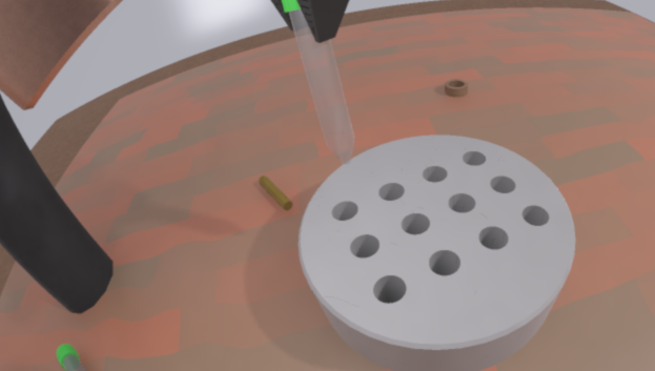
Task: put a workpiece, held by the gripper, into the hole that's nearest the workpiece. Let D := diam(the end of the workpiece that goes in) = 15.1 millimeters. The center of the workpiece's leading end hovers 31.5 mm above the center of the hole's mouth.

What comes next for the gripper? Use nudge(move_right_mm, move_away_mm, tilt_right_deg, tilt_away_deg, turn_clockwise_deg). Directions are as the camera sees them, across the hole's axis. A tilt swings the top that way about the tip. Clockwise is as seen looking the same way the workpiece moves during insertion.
nudge(-8.0, -3.0, 2, -7, 0)
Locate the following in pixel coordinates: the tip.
[346, 162]
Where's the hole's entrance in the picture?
[344, 210]
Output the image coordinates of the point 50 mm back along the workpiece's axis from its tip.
[323, 76]
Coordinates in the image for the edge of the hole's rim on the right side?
[357, 207]
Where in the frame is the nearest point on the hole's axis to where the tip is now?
[333, 169]
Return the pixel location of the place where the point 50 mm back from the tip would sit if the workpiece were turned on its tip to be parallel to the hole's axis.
[327, 79]
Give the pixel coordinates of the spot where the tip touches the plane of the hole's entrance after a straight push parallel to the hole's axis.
[356, 203]
